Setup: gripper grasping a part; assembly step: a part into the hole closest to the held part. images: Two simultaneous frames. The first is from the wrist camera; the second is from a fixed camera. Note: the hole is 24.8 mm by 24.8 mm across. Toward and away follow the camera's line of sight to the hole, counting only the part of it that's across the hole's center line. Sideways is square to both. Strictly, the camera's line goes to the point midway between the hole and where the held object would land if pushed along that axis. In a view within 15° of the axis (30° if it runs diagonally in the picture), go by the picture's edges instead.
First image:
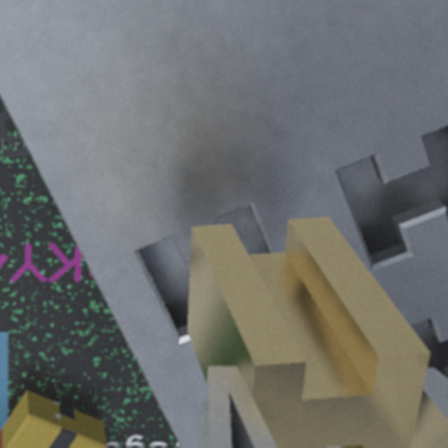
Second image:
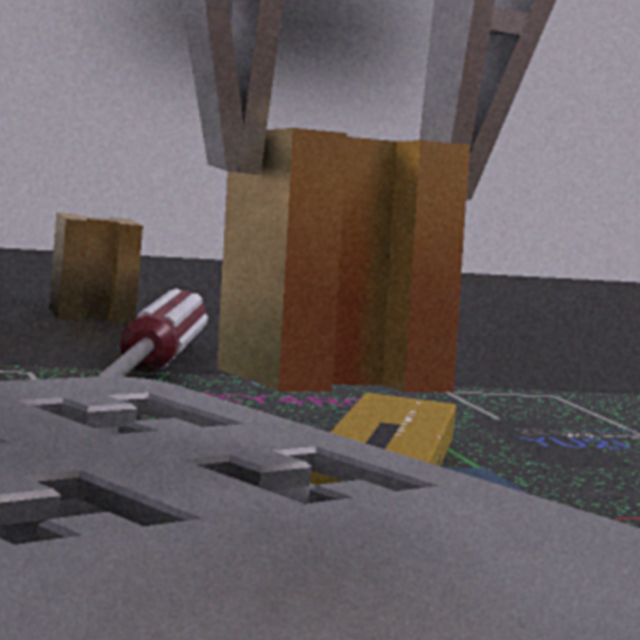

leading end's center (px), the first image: (255, 276)
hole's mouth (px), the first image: (215, 276)
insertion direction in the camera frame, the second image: [-0.12, 0.98, 0.15]
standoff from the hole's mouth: 15.7 mm
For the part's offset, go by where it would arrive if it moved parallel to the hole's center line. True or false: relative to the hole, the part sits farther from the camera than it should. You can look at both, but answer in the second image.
False
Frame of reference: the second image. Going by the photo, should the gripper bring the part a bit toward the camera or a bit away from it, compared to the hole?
A bit away from the camera, 11.1 mm.
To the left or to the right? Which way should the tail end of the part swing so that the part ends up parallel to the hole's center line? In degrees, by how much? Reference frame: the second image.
right, 3°
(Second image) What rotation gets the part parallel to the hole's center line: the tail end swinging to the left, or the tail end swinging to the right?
right
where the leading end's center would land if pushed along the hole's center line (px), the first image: (229, 230)
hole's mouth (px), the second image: (311, 472)
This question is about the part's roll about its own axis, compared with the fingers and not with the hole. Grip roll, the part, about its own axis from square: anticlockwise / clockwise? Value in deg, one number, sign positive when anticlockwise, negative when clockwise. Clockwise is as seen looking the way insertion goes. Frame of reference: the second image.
+4
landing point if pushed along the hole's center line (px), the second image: (320, 492)
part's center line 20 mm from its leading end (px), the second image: (341, 232)
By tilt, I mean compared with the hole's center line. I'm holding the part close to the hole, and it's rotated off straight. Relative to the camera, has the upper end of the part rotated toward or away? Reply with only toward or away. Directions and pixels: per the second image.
away
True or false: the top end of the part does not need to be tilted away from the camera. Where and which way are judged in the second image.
True
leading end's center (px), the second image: (332, 380)
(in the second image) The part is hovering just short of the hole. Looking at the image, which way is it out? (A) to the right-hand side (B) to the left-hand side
A
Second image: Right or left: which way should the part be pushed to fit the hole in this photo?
It should be pushed to the left.
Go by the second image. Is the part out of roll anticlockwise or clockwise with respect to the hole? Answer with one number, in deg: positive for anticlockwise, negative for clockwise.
-21
